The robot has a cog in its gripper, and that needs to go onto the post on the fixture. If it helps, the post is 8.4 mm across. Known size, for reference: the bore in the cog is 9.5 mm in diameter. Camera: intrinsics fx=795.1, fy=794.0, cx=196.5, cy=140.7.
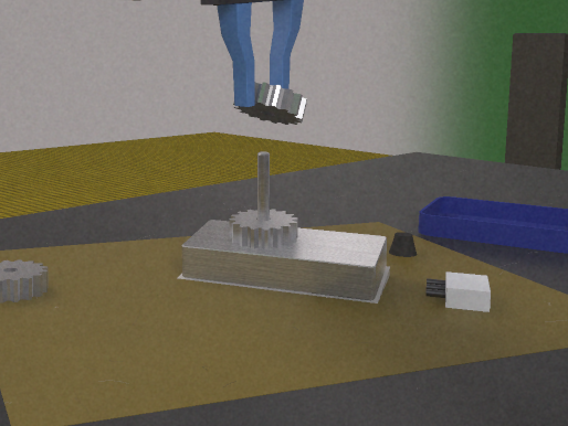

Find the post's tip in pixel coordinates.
(263, 152)

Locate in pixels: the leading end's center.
(267, 113)

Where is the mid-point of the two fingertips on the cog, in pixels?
(262, 101)

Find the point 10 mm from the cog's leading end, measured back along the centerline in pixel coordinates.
(271, 99)

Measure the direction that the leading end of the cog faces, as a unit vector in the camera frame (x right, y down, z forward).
[-0.25, 0.95, -0.19]

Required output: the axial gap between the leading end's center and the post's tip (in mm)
29

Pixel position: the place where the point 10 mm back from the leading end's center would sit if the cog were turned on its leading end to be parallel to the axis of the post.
(267, 98)

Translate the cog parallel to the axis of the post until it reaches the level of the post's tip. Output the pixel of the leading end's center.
(267, 154)

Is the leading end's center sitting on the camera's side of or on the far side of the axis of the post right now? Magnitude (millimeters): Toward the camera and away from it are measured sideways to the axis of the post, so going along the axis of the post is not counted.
Can't tell exactly from this view: somewhere between 17 mm to the camera's side and 2 mm to the camera's side. I'd look again from closer, or from another side.

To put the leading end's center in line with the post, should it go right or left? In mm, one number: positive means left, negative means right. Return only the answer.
3

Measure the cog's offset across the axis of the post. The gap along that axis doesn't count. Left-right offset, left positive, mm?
-3 mm

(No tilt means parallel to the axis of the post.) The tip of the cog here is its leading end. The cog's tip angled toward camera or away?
toward

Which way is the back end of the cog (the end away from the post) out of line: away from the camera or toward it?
Away from the camera

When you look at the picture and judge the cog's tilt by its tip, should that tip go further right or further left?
The tip should go further right.

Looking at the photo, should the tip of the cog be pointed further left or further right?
It should be pointed further right.
